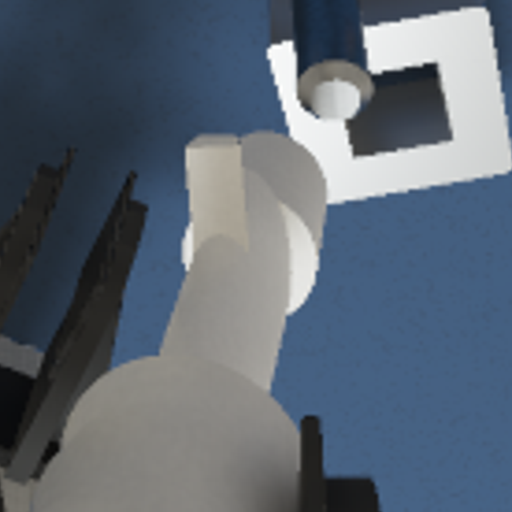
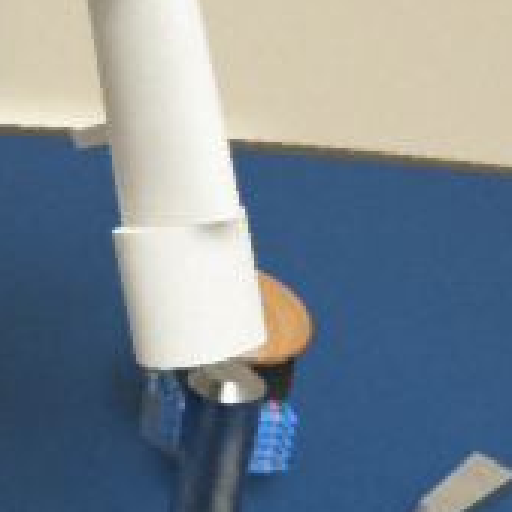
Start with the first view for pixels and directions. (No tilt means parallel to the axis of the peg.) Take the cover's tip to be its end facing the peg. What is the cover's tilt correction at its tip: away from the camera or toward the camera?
The tip needs 20° toward the camera.
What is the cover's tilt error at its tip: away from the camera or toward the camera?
The tip is off by 20° away from the camera.
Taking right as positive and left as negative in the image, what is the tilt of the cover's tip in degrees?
8°
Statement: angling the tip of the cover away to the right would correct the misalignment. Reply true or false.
false
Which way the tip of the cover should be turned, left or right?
It should be turned to the left.
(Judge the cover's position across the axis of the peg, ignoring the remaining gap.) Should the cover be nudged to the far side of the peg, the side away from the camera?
No
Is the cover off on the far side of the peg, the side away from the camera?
Yes
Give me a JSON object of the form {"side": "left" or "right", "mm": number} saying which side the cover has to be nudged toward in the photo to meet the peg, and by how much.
{"side": "right", "mm": 9}
